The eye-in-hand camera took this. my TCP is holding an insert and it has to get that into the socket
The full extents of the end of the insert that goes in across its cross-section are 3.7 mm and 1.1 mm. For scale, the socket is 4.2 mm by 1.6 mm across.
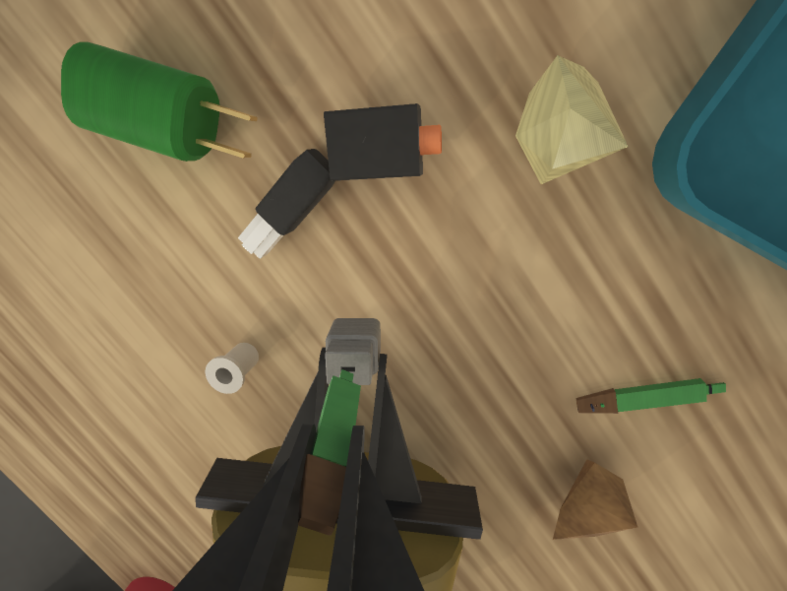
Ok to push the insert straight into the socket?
No. Roll the insert 23.1 deg anticlockwise, as seen from its tail end. Then guide it straight in.
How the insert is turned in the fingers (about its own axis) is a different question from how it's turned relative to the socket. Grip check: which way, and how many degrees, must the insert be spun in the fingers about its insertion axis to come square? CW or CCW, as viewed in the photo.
CCW 21.3°
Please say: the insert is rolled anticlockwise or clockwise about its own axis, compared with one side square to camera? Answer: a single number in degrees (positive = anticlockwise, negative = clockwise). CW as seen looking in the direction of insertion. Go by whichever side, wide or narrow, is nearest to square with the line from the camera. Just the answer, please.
-10.7
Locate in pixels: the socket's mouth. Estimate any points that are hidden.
x=348, y=369
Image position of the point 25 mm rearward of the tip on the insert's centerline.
x=336, y=426
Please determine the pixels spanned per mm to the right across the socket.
3.4
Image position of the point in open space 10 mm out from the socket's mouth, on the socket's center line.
x=343, y=386
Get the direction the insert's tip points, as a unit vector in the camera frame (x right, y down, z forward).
[0.02, -0.34, 0.94]
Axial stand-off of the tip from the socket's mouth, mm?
2.3 mm
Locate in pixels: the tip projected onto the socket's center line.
x=347, y=373
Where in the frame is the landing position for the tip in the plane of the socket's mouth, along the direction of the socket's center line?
x=348, y=369
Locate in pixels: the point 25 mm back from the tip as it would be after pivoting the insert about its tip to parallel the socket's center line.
x=333, y=424
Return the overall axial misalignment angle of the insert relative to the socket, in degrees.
1.9
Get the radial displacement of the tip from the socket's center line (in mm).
0.1
